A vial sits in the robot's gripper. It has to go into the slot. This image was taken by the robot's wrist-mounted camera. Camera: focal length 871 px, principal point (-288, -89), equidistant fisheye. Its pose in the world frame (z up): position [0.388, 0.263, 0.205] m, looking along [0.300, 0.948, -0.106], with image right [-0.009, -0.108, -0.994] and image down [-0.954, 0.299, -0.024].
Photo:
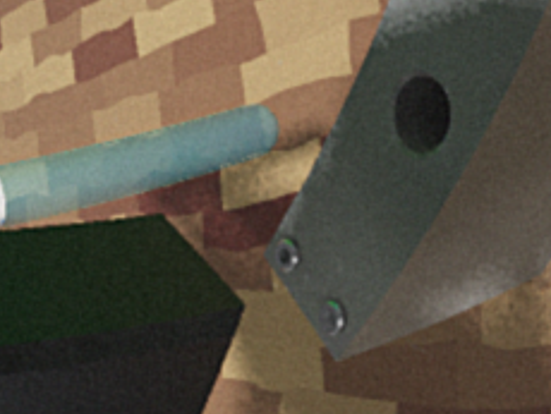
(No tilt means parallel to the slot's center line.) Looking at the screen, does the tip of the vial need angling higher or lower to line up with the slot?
Lower
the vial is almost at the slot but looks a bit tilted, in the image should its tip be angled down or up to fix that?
its tip should be angled down.
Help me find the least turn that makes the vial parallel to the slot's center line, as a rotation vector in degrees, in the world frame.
[1, 7, 0]
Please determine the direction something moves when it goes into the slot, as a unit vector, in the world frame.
[0.00, 0.00, -1.00]
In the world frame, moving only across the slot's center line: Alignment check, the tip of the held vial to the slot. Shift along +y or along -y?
-y
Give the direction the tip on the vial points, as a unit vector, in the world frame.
[0.12, -0.02, -0.99]
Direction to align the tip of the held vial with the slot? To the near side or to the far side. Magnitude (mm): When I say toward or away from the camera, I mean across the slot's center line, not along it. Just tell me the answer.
17.0 mm to the near side
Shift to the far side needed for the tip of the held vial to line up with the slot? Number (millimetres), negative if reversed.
-17.0
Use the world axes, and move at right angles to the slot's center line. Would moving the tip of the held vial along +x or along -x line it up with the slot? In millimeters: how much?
2.1 mm -x
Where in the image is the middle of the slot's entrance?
(418, 115)
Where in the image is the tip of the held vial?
(271, 125)
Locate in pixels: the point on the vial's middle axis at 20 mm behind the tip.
(171, 154)
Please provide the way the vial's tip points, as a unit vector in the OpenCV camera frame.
[0.99, -0.09, 0.13]
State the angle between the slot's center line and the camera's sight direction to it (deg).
38
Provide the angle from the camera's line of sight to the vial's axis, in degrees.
49
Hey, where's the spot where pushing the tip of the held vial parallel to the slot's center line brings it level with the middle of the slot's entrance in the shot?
(340, 115)
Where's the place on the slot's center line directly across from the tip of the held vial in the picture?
(351, 127)
